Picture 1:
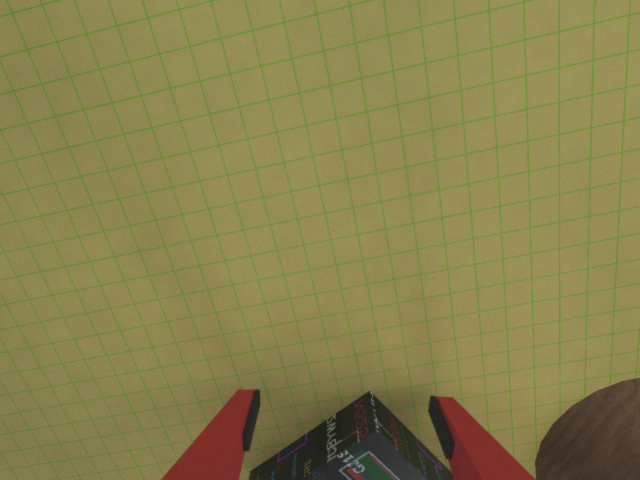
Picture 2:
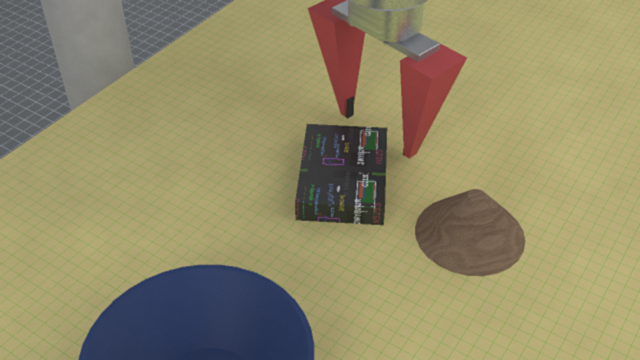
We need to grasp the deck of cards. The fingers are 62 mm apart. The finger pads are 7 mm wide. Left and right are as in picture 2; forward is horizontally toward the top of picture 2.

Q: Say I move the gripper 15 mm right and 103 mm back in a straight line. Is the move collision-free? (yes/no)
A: no
